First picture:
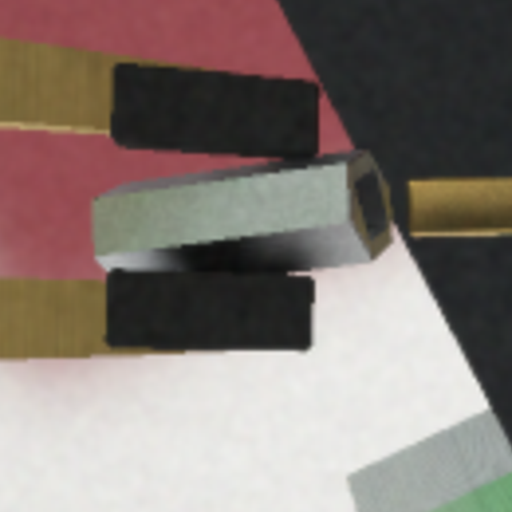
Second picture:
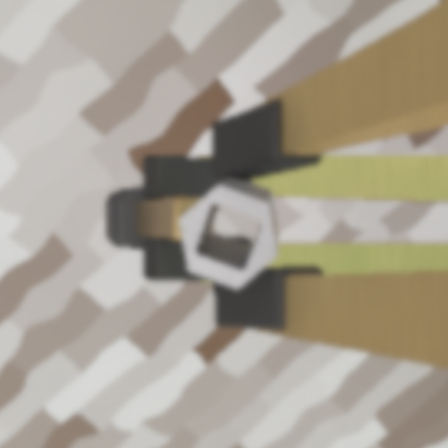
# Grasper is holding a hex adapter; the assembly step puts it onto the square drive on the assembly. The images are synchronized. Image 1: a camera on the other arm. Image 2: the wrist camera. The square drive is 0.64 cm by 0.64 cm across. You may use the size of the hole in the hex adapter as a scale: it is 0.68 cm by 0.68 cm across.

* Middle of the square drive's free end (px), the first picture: (409, 208)
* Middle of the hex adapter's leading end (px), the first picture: (372, 204)
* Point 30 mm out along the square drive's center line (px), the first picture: (128, 214)
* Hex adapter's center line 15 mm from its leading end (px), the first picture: (242, 222)
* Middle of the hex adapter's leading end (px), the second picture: (239, 217)
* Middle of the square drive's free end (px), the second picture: (195, 217)
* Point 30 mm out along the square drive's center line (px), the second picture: (242, 217)
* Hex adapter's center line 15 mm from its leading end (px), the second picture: (234, 226)
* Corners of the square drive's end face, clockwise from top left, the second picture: (177, 199), (212, 199), (212, 236), (177, 236)
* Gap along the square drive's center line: 3 mm
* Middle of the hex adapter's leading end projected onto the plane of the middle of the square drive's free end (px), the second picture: (234, 217)
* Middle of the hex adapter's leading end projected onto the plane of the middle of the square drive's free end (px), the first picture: (405, 204)

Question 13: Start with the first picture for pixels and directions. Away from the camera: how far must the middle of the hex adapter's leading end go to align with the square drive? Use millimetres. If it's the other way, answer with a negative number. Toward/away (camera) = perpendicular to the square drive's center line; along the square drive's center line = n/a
6

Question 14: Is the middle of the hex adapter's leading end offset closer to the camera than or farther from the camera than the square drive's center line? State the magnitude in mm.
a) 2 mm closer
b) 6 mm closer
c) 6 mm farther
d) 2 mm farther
b

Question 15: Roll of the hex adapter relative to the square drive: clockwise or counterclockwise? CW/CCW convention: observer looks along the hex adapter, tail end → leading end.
Clockwise

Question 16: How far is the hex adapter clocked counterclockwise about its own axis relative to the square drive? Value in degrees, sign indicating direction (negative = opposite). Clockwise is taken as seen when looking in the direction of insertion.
-19.0

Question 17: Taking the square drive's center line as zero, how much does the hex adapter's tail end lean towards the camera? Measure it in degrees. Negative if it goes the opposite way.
-16.1

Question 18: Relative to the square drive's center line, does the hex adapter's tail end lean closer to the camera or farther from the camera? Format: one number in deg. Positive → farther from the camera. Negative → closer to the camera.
16.1

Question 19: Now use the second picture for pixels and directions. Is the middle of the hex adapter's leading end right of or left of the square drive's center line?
Right

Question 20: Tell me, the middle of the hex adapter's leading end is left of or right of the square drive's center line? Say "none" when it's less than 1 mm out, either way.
Right
